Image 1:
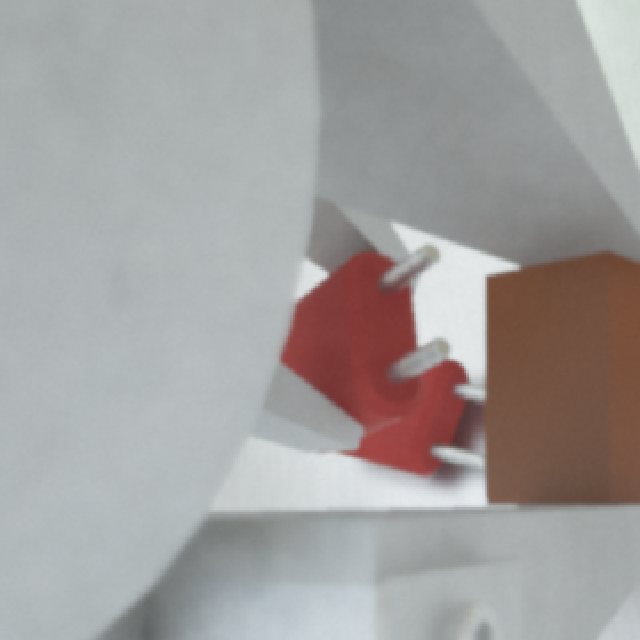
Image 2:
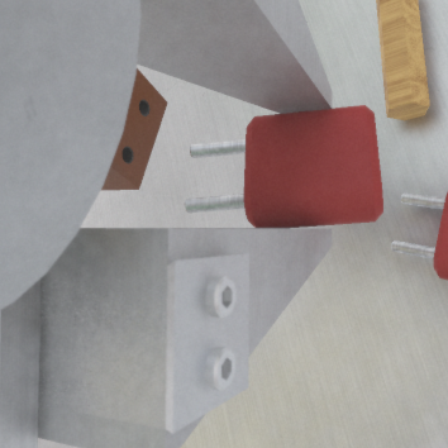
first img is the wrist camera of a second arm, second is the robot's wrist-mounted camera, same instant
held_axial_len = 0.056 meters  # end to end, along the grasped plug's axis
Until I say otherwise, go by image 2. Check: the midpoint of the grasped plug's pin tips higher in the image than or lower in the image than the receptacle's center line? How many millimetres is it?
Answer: Lower, 15.9 mm
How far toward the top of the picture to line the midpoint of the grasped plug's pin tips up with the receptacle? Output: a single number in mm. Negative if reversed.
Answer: 15.9
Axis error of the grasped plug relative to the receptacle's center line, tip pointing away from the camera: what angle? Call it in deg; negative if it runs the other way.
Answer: -16.0
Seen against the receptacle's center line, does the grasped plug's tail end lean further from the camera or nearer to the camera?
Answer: Further
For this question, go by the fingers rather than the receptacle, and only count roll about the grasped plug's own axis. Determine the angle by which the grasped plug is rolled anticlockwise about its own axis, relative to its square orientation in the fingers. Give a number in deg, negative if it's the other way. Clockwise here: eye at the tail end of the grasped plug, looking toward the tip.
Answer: -24.7
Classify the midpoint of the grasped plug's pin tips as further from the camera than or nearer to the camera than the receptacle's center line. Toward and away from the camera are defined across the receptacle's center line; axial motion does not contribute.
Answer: Nearer
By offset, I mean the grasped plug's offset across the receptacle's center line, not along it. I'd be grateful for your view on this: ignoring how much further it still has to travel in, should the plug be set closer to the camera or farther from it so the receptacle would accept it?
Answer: farther
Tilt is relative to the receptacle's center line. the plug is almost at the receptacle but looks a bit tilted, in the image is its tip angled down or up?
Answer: its tip is angled down.
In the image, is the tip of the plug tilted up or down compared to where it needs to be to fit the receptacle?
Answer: down
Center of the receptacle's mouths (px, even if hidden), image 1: [539, 385]
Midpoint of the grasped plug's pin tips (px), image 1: [438, 299]
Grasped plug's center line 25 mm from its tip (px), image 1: [374, 339]
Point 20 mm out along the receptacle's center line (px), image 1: [455, 393]
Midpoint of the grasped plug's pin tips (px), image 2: [188, 177]
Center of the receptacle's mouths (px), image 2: [136, 130]
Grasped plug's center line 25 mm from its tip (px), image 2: [270, 170]
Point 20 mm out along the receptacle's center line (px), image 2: [186, 126]
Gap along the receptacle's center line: 25.8 mm
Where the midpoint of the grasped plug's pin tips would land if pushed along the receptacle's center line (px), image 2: [121, 180]
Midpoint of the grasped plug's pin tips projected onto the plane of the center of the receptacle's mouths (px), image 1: [543, 280]
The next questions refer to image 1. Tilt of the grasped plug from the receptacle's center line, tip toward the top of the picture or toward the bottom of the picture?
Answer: Up
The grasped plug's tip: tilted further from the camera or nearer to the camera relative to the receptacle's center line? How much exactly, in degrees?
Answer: Nearer, 9.8 deg
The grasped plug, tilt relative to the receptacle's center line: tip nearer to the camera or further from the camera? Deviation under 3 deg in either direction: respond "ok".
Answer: Nearer
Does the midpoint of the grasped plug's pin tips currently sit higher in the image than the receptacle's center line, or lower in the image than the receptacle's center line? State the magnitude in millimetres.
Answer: Higher, 17.8 mm
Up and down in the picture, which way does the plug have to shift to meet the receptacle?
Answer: Down
